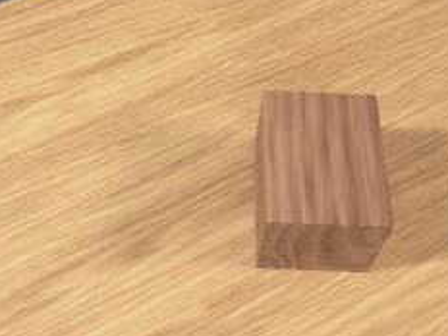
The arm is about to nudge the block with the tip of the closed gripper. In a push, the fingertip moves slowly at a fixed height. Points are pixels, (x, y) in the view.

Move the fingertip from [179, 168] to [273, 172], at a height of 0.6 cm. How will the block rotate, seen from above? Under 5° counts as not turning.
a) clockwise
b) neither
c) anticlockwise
a
